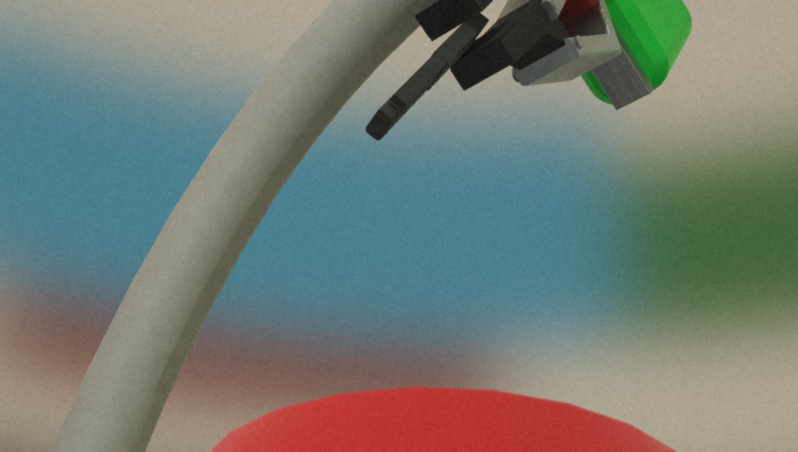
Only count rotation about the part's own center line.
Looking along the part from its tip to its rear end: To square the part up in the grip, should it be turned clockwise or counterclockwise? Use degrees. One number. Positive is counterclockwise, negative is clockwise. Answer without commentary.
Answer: -21

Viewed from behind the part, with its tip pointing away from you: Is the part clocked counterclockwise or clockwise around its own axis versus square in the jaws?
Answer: clockwise

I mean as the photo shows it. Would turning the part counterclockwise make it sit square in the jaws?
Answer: no

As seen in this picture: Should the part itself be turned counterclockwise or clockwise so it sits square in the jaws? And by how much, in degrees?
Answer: clockwise, 21 degrees
